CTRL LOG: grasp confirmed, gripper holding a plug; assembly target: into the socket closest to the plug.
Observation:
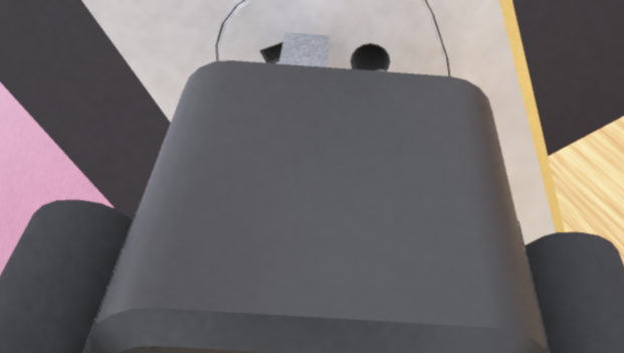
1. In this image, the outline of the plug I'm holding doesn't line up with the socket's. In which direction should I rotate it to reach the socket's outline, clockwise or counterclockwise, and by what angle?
Counterclockwise, 26°.
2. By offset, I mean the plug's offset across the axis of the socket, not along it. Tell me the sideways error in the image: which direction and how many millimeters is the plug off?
Right, 1 mm
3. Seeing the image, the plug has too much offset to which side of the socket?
The right
